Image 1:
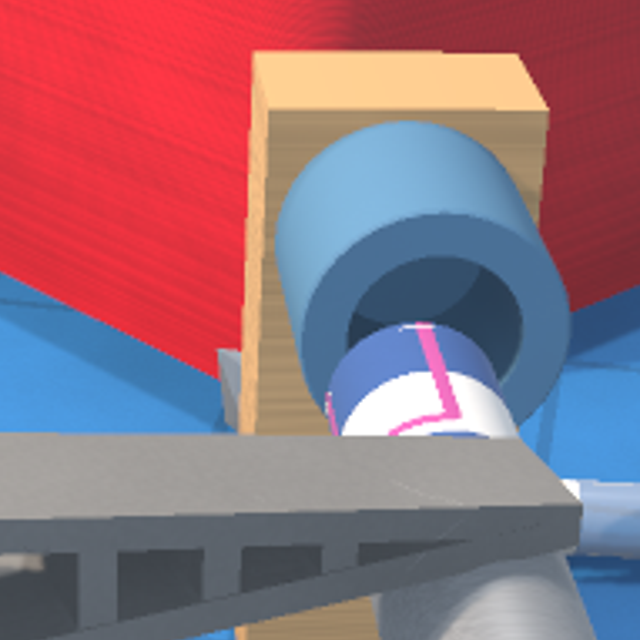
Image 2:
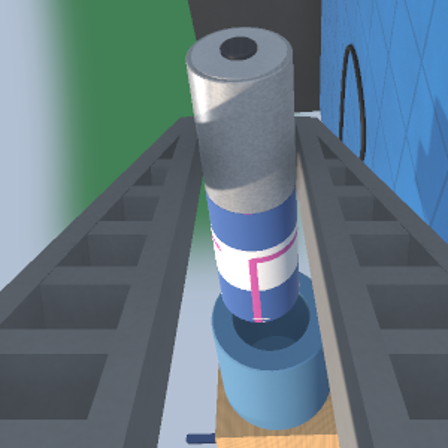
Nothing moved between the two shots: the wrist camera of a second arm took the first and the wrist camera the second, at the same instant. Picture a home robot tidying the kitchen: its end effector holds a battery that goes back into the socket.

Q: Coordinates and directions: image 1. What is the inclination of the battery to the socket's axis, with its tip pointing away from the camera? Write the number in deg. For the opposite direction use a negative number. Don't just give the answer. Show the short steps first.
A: If it were straight, the battery would be seen about 28° from end-on
It's seen about 29° from end-on
Its back end leans 29 - 28 = 1° away from the camera, so its tip points towards the camera
Answer: -1
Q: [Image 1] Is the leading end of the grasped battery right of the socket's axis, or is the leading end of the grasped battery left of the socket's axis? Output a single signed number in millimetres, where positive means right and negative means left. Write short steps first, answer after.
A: Tip at [411, 398], socket at [435, 338]
Gap along the axis ≈ 18.5 mm
Pushed straight in, it lands at [388, 325]
Its miss has a component of 40.5 px left
Scale that way ≈ 8.88 px/mm
Offset = 40.5 / 8.88 = 4.6 mm
Answer: -4.6
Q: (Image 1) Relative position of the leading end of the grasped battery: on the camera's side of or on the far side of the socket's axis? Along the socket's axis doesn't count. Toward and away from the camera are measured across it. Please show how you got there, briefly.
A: Image 1: tip at [411, 398], socket at [435, 338]
Image 2: tip at [260, 288], socket at [270, 314]
Let g be the gap along the axis, d the offset away from image 1's camera, and s the offset to the right in image 1
s ≈ -4.6 mm
In image 1 it looks 5.2 mm out along the axis: 0.45 g + 0.89 d + 0.02 s = 5.2
In image 2 it looks -1.9 mm across the axis (right is positive): 0.96 d - 0.29 s = -1.9
Solving: g = 18.4 mm, d = -3.4 mm
Answer: camera's side
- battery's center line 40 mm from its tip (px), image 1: [473, 600]
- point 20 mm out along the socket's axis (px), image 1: [463, 418]
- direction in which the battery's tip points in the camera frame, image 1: [-0.08, -0.45, 0.89]
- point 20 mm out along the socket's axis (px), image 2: [265, 265]
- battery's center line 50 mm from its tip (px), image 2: [245, 120]
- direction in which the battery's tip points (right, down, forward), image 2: [0.07, 0.81, 0.58]
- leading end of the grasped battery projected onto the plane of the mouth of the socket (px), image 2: [265, 333]
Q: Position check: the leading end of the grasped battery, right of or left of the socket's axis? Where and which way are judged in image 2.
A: left
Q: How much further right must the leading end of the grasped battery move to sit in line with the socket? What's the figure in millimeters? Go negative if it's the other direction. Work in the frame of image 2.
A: 2.0
